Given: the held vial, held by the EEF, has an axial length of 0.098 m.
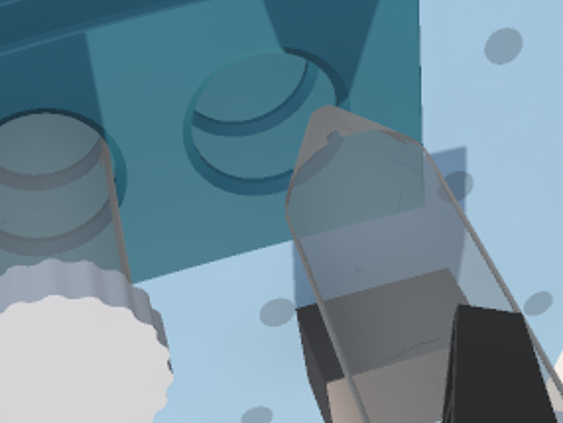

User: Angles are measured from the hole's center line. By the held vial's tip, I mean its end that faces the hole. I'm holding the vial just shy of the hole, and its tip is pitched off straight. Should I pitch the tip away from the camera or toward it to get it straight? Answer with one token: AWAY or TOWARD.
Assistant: AWAY
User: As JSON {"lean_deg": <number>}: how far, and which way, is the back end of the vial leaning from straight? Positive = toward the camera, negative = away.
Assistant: {"lean_deg": -2}
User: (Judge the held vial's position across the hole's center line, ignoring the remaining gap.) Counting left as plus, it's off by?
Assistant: -10.3 mm
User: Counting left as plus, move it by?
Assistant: 10.3 mm
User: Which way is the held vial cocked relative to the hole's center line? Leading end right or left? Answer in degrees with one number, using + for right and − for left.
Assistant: 2
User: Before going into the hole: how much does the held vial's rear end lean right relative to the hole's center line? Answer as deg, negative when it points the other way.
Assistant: -2
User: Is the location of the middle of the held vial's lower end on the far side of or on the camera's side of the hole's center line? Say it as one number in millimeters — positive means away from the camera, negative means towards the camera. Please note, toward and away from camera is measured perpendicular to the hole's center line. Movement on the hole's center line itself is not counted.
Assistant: 5.0
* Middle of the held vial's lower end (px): (326, 120)
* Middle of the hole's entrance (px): (268, 124)
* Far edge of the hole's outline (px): (295, 177)
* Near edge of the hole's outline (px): (237, 66)
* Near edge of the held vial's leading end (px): (320, 107)
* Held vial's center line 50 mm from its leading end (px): (407, 291)
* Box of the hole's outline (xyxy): [193, 57, 340, 187]
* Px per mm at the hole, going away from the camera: 4.3
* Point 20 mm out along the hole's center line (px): (292, 180)
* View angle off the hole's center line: 32°
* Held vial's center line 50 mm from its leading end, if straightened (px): (411, 278)
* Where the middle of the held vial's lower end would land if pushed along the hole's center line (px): (325, 119)
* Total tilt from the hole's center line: 3°
